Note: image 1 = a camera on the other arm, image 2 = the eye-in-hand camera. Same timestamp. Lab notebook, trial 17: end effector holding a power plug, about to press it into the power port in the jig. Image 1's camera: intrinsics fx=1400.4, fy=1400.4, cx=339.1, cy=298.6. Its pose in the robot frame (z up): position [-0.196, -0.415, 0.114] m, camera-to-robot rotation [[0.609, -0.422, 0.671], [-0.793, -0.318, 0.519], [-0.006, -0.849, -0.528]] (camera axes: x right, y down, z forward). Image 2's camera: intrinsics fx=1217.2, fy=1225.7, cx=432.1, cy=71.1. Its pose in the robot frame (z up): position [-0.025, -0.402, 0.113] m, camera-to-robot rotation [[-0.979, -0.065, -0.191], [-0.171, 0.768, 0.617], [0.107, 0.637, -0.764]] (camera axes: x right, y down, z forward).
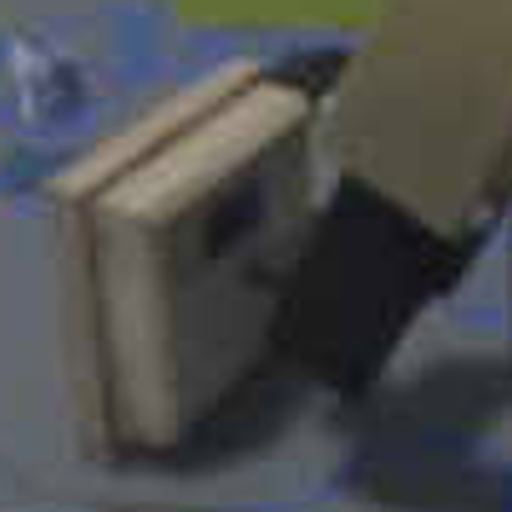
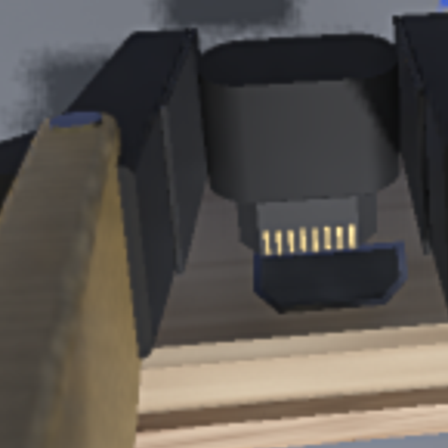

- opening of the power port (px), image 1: [233, 219]
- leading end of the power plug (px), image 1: [273, 234]
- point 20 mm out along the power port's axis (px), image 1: [339, 246]
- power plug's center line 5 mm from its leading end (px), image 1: [299, 245]
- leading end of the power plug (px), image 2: [308, 234]
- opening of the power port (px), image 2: [330, 277]
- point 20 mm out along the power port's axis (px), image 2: [322, 172]
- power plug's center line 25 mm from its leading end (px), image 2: [299, 71]
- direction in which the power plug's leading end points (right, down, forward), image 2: [0.00, 0.88, 0.48]
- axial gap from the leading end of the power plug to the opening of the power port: 6.2 mm
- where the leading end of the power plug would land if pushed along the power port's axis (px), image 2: [311, 265]
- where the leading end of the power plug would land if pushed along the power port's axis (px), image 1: [242, 226]
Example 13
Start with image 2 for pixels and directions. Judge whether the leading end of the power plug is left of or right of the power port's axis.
left
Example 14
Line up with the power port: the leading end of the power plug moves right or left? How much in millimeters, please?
right, 2.4 mm
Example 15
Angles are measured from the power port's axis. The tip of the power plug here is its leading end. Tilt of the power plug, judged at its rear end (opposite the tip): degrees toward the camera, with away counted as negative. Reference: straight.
-11°
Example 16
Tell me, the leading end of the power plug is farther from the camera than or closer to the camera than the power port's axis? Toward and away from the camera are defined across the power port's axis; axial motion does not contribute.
farther
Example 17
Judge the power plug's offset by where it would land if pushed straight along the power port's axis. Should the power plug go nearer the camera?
Yes
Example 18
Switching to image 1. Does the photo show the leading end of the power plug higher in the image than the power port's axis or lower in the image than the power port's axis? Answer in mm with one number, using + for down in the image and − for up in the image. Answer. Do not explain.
0.7
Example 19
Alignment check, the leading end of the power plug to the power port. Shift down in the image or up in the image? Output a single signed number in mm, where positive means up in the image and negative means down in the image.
0.7
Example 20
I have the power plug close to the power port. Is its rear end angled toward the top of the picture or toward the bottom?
Bottom
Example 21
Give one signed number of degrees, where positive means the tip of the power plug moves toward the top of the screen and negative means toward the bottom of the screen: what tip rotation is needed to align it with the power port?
-10
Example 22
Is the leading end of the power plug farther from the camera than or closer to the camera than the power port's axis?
farther
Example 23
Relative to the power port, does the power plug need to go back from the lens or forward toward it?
Forward toward the lens, 3.4 mm.
